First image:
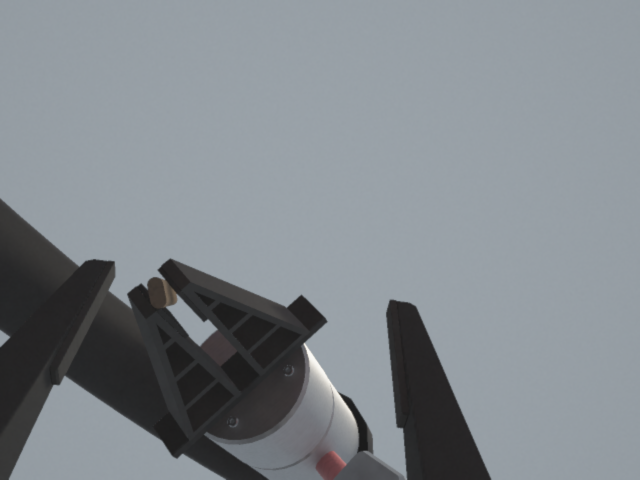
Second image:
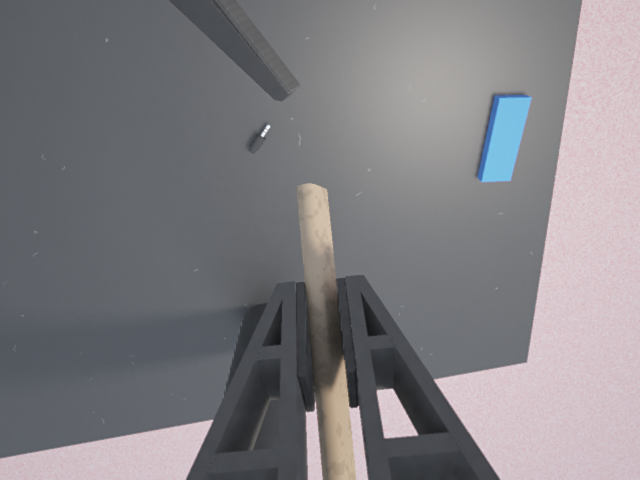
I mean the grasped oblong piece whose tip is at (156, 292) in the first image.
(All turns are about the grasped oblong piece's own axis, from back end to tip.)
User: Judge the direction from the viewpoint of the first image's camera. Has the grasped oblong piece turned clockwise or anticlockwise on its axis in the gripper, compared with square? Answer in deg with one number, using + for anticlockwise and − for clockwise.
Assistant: -28

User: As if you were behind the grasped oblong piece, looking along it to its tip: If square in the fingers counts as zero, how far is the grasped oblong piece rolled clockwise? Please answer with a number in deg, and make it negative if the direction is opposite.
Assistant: -28
